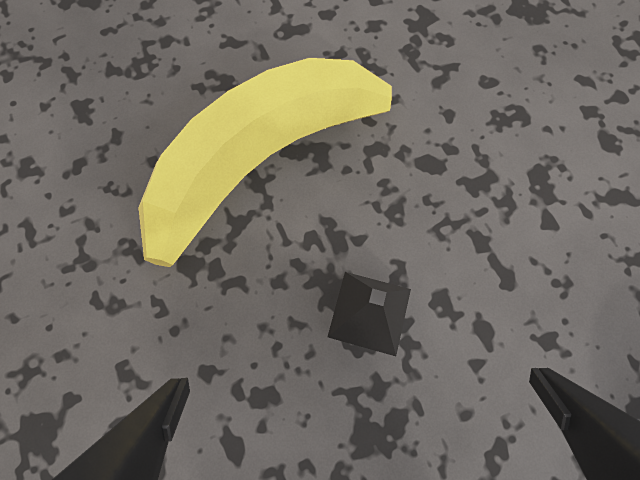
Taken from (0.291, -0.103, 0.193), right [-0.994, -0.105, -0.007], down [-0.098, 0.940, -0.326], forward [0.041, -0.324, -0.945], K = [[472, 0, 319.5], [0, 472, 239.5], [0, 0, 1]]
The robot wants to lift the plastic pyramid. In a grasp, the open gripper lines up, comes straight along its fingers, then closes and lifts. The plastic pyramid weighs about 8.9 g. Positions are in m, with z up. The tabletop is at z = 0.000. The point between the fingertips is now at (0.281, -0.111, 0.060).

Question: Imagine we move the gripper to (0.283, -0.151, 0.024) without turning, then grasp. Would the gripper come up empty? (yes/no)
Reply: yes
